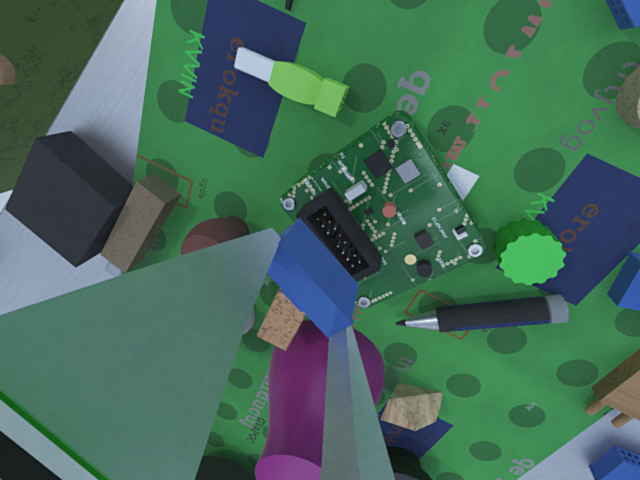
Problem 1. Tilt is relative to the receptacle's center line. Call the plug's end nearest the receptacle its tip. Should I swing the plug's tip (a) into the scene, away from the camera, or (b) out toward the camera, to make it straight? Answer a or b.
b
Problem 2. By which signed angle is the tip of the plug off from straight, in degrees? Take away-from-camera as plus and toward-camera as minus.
+2°
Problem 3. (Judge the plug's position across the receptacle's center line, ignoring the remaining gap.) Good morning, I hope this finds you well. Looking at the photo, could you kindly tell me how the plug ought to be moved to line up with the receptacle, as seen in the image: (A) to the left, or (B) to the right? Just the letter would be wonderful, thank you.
B
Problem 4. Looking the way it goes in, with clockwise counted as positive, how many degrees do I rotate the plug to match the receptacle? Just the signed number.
+5
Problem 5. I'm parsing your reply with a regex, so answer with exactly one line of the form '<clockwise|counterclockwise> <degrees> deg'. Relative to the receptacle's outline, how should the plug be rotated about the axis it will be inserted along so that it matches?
clockwise 5 deg
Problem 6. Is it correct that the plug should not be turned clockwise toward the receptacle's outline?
No
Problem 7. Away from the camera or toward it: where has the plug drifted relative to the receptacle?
Toward it
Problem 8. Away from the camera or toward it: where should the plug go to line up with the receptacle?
Away from it
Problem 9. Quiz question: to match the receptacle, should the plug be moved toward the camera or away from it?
Away from it
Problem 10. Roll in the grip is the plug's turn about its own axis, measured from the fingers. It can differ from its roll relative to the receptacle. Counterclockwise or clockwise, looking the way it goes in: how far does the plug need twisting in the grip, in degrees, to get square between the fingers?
clockwise, 5 degrees
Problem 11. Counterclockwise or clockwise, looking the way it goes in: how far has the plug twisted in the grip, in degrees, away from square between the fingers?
counterclockwise, 5 degrees
